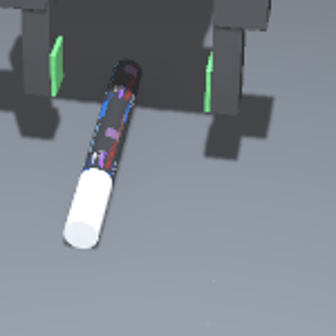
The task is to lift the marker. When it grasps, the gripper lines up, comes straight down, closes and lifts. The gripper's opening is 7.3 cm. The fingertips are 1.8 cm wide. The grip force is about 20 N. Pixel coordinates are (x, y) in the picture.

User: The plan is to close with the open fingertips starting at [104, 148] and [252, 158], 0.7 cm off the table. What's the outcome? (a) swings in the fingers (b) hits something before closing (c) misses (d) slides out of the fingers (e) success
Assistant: b
